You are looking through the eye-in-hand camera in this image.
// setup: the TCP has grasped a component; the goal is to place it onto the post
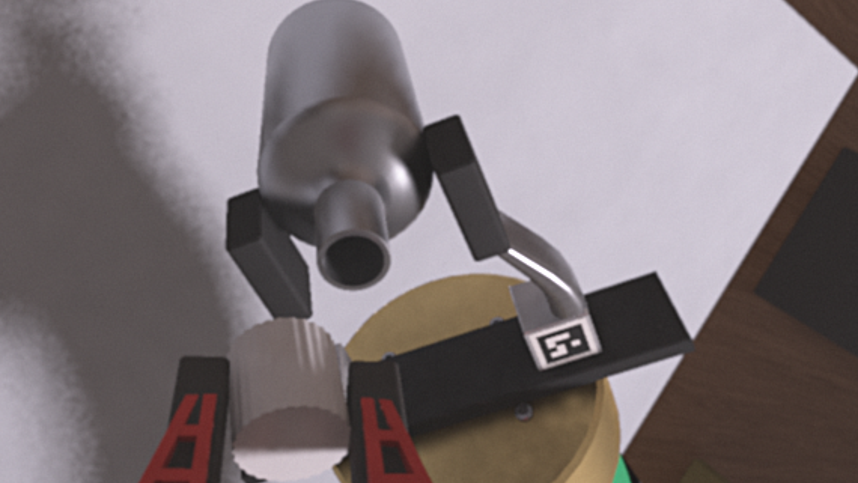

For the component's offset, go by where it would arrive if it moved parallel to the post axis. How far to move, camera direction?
13.1 mm toward the camera.
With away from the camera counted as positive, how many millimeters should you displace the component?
-13.1 mm
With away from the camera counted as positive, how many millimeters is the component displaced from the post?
13.1 mm
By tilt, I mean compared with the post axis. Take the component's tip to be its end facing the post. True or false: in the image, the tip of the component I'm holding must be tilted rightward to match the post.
True
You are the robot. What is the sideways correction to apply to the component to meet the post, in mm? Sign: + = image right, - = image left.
+14.8 mm
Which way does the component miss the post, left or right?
left
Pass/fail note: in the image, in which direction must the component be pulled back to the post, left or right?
Right
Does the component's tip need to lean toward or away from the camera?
It needs to lean away from the camera.
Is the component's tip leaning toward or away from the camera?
It's leaning toward the camera.
